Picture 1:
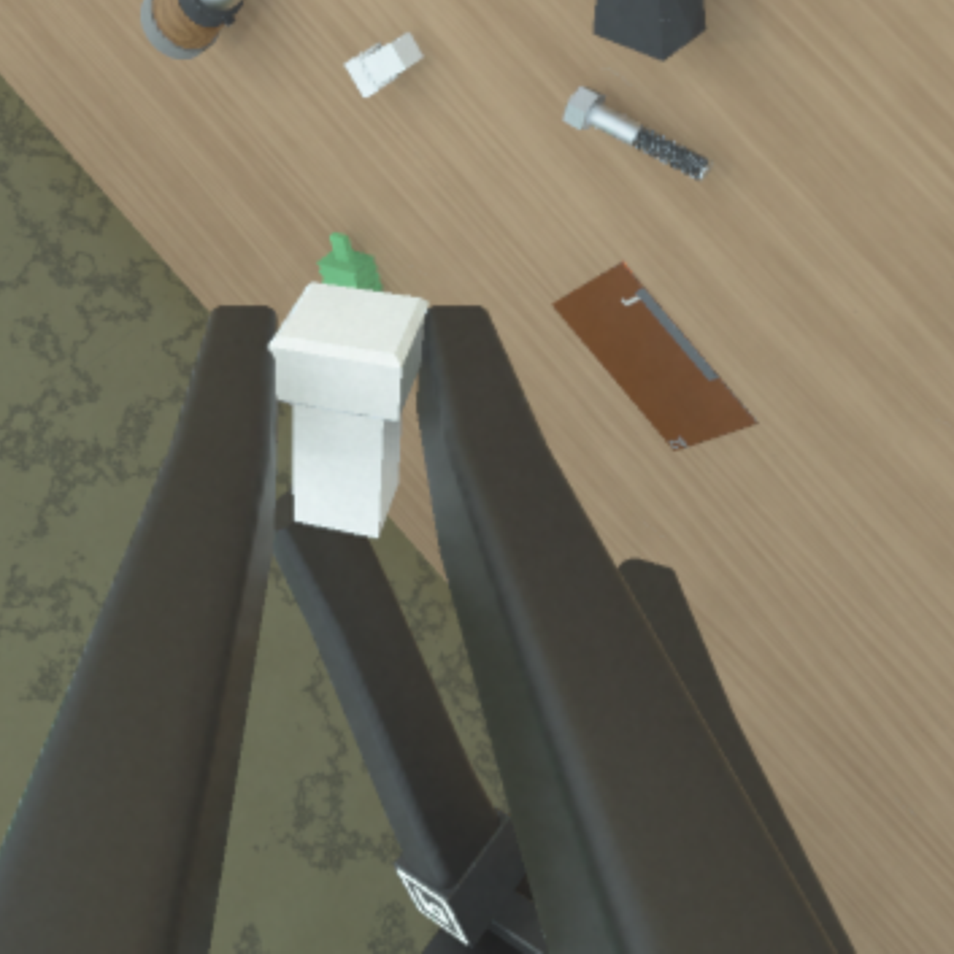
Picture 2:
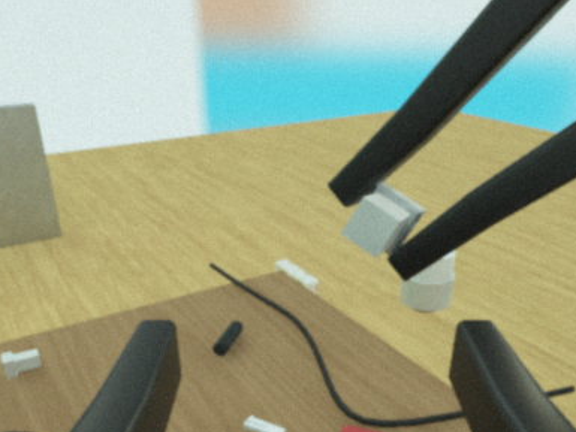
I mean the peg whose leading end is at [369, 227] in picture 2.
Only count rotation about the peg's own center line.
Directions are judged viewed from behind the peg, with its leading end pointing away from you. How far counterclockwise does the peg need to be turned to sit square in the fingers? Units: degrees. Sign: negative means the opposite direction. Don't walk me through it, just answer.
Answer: 17.2
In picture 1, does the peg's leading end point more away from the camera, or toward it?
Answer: away
